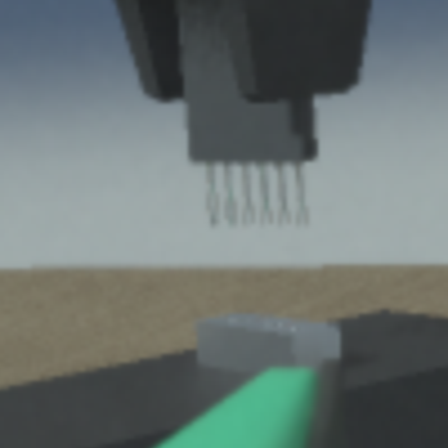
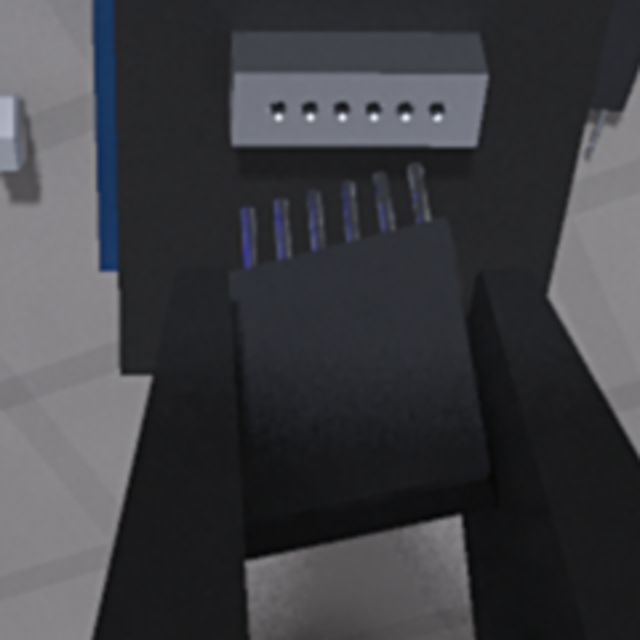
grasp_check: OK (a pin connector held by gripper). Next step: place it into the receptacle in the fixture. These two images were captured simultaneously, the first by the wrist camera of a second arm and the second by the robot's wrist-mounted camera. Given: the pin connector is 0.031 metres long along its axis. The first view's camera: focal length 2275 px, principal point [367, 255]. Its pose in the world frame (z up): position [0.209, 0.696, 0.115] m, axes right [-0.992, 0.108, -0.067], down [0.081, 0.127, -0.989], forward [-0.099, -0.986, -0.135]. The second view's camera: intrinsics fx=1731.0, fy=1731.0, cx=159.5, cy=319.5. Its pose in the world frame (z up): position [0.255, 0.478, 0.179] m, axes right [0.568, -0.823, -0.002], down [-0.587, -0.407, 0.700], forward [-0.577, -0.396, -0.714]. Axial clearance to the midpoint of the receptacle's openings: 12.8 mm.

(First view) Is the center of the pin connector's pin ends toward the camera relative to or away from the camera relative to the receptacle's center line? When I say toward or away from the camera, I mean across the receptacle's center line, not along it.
toward
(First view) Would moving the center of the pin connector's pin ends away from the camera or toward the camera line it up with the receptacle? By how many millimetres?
away, 4 mm
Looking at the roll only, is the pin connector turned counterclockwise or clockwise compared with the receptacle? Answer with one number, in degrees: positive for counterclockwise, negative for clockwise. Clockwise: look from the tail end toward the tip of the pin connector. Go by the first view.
20
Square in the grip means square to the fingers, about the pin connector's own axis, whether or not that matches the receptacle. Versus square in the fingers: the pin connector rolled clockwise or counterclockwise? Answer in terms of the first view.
counterclockwise
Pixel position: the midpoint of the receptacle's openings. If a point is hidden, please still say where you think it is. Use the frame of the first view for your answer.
[265, 323]
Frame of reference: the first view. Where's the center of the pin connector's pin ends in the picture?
[258, 224]
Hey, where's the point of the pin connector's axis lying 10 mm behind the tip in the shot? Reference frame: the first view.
[252, 143]
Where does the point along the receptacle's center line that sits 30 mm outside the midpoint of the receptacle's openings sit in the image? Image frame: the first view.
[247, 81]
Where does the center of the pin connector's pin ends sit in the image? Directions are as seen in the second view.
[330, 190]
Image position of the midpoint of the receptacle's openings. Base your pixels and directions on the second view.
[357, 110]
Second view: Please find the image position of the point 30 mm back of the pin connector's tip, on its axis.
[363, 507]
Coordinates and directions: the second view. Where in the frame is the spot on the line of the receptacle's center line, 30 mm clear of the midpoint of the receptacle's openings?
[392, 383]
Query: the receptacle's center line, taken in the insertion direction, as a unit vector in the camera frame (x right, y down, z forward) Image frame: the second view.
[0.00, -0.70, 0.71]
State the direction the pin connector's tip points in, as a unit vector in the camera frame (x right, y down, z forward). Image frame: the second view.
[0.00, -0.70, 0.71]
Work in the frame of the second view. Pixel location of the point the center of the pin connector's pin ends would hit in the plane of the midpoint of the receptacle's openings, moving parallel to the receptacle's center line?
[319, 84]
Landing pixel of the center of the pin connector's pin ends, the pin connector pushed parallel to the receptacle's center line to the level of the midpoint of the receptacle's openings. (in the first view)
[265, 328]
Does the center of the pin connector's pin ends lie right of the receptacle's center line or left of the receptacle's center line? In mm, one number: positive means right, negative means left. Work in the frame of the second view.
-3
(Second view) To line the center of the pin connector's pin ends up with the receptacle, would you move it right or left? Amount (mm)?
right, 3 mm
